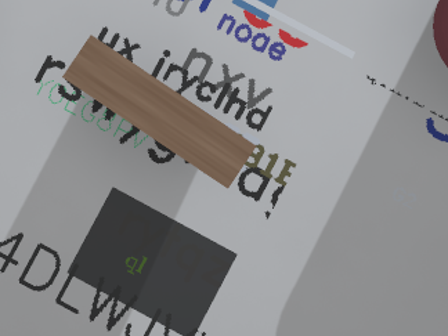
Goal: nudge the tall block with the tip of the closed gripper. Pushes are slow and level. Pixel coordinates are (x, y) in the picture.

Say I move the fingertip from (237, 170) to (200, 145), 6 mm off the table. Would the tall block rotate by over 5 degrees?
No

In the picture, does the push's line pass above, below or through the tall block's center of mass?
Through it

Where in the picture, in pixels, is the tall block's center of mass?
(153, 111)
